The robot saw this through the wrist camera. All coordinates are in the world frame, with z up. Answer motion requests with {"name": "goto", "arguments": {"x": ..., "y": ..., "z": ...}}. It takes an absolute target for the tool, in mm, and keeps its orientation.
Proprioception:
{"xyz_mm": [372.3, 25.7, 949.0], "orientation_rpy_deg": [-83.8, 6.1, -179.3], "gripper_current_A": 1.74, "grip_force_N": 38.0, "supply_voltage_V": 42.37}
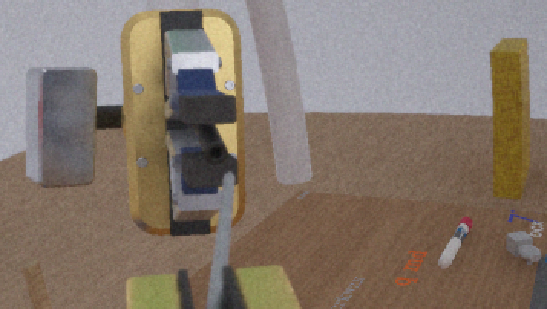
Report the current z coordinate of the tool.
949.0 mm
